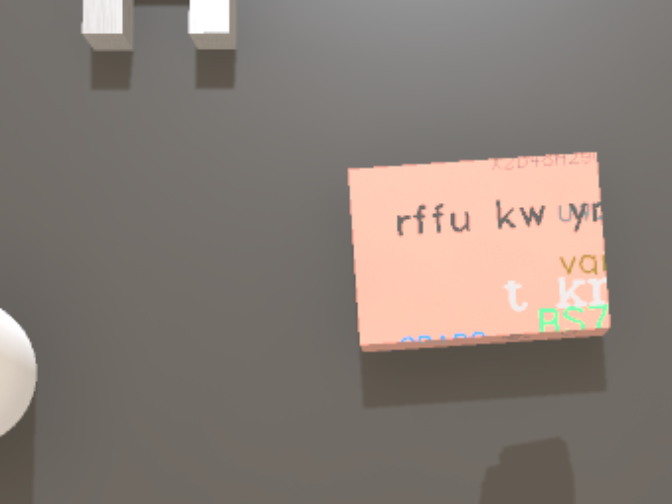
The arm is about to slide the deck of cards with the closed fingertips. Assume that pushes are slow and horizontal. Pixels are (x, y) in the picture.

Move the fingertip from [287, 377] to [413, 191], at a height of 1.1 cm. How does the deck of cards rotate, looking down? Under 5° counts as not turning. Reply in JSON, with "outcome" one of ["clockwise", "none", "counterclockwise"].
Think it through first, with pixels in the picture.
In the picture, it goes mostly up.
The center of mass is at [477, 254].
The push's line passes left of the center of mass.
Pushing up, left of the center of mass, turns it clockwise.
Answer: {"outcome": "clockwise"}
